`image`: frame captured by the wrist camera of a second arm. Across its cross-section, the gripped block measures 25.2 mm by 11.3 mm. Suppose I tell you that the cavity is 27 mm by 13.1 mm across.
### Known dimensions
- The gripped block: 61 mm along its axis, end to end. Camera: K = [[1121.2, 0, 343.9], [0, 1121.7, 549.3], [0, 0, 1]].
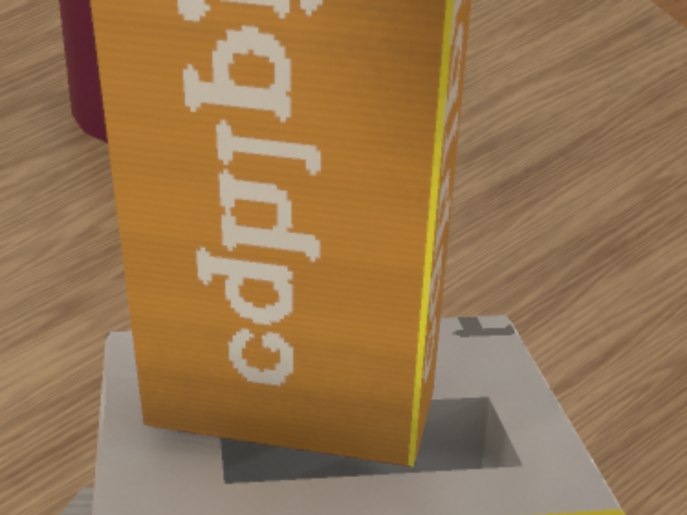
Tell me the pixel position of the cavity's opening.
(365, 437)

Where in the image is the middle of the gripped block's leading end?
(291, 414)

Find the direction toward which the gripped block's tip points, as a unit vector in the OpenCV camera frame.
[-0.02, 0.72, 0.69]

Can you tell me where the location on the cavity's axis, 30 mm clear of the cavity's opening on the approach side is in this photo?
(376, 104)

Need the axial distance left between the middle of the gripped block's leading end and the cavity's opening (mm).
1

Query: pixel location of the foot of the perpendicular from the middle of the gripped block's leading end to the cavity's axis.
(365, 426)

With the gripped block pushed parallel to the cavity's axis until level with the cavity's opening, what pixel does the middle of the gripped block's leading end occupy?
(291, 425)

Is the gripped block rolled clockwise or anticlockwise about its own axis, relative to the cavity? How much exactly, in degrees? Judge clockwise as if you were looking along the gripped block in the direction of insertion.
20° clockwise

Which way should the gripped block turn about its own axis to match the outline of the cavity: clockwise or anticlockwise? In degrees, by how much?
20° anticlockwise

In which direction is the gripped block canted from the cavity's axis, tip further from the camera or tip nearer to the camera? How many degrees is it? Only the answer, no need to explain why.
8° further

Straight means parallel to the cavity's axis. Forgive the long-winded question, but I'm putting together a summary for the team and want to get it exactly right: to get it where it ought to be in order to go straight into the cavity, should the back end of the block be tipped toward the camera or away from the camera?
Away

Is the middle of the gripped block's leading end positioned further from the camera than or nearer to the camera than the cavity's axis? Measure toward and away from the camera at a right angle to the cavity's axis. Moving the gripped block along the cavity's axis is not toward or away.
further

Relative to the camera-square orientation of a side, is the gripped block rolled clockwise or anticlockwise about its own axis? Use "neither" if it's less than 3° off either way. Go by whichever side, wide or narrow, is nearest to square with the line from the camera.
clockwise
